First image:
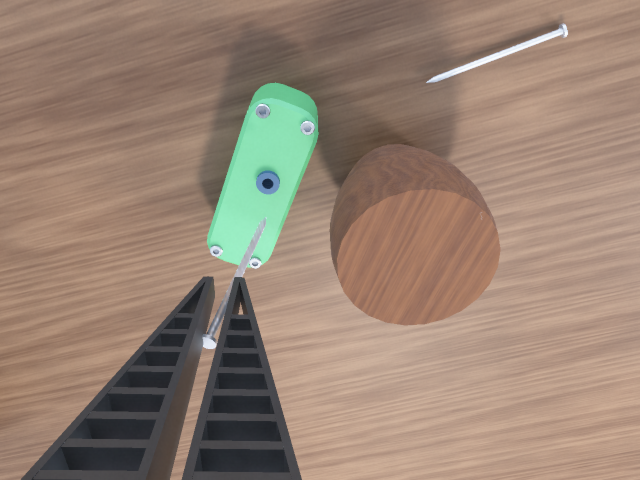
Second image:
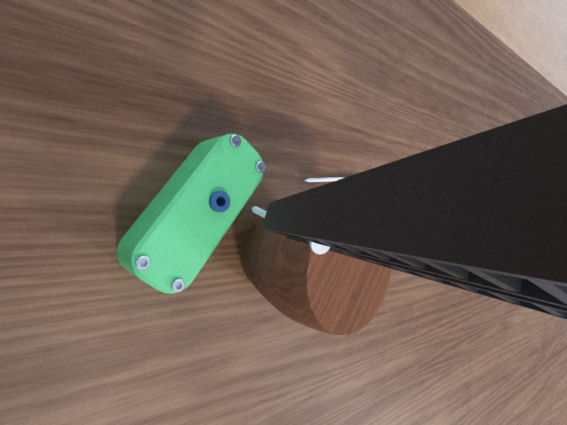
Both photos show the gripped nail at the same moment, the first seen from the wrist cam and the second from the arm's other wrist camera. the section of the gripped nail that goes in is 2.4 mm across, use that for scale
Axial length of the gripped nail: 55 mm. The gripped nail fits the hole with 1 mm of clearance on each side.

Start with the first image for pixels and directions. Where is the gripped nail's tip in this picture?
(265, 217)
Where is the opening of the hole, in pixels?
(267, 183)
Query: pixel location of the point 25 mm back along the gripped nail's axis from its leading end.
(242, 266)
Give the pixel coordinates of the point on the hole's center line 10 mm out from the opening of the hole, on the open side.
(265, 194)
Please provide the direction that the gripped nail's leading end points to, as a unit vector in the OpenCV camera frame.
[0.21, -0.66, 0.72]
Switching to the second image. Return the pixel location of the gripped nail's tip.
(252, 208)
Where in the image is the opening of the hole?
(221, 201)
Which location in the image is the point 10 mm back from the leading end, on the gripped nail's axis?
(260, 212)
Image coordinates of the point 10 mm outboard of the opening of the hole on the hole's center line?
(232, 202)
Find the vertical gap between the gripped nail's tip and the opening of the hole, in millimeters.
24.3
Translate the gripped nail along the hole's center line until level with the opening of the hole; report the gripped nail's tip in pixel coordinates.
(221, 206)
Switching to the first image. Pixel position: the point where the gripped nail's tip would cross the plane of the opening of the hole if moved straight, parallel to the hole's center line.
(270, 188)
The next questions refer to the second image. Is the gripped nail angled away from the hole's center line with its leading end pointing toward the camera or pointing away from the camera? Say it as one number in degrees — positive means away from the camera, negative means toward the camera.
+16
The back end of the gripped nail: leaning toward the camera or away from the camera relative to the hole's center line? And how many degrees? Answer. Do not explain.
16° toward
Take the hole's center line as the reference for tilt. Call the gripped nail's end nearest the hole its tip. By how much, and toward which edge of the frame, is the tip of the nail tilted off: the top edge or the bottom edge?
7° toward the top edge
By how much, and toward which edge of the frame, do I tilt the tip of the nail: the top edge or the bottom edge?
7° toward the bottom edge
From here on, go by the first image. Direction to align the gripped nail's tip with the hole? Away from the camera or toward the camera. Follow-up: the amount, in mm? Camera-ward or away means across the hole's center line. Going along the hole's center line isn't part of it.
1.6 mm toward
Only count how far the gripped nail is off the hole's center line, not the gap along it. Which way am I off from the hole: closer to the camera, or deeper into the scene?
Deeper into the scene.
